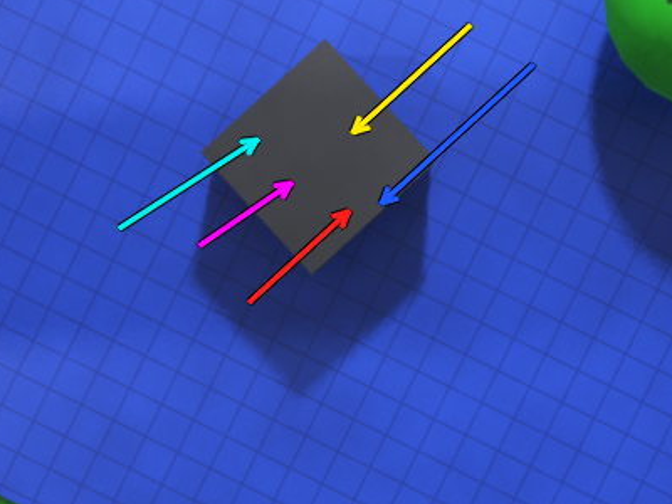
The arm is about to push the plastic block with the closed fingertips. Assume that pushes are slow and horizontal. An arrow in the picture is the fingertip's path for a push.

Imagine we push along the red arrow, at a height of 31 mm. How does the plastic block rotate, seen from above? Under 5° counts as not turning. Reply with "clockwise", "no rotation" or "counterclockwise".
counterclockwise
